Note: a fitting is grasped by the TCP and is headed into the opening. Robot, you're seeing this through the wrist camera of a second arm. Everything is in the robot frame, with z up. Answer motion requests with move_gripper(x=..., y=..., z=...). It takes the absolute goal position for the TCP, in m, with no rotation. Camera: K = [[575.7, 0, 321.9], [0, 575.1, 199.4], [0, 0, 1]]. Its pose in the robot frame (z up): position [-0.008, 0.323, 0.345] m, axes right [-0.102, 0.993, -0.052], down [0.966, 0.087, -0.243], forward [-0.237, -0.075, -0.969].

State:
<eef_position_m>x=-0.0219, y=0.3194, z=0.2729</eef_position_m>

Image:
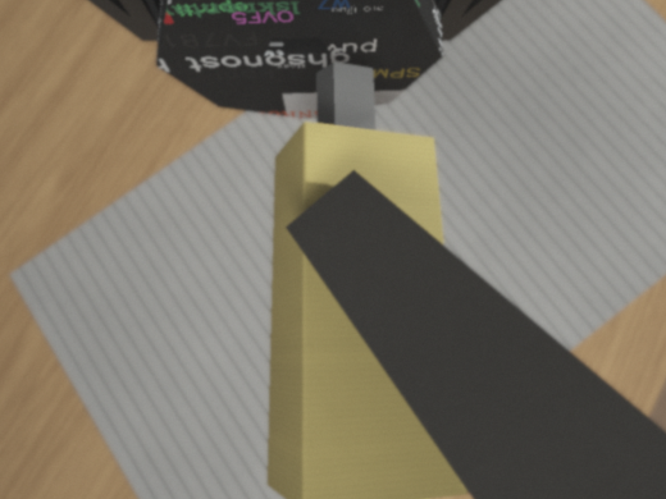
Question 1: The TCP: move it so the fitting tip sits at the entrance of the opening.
move_gripper(x=-0.0247, y=0.3120, z=0.2733)
